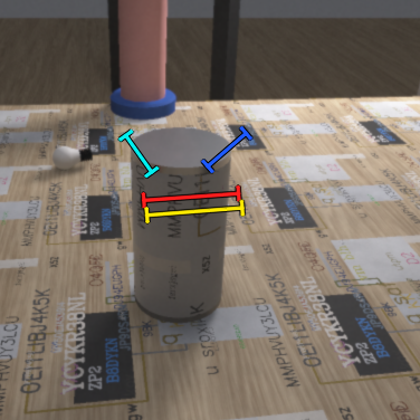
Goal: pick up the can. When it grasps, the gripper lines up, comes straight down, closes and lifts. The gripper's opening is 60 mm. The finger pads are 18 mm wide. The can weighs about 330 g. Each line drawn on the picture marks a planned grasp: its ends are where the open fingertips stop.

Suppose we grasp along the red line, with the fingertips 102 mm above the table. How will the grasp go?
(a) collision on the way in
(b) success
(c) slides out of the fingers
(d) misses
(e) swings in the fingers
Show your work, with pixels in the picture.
Open fingertips: [143, 200] and [238, 193]
Way in: clear.
The fingers overlap it by 20 mm from their tips.
They meet a corner or a slope.
That's too steep for friction to hold.
Answer: c
